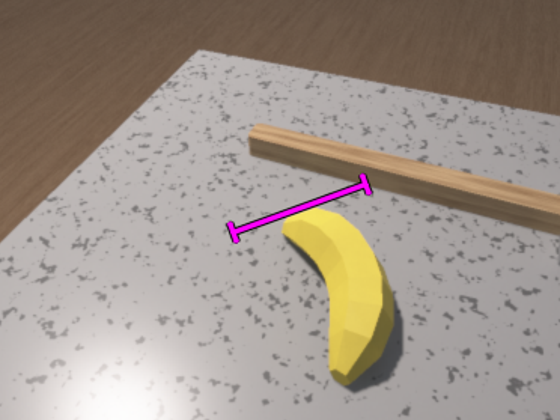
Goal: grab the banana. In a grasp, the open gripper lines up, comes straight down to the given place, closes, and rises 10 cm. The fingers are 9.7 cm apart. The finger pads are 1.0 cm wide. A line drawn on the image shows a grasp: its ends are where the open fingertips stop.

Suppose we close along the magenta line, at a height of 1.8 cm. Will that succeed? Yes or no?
No
